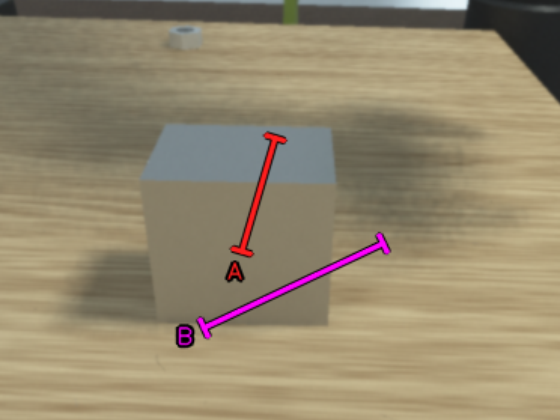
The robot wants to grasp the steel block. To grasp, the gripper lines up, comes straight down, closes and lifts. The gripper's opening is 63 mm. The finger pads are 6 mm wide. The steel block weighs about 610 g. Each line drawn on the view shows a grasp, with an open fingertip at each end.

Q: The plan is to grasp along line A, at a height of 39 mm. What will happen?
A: It's held firmly, and lifts cleanly.
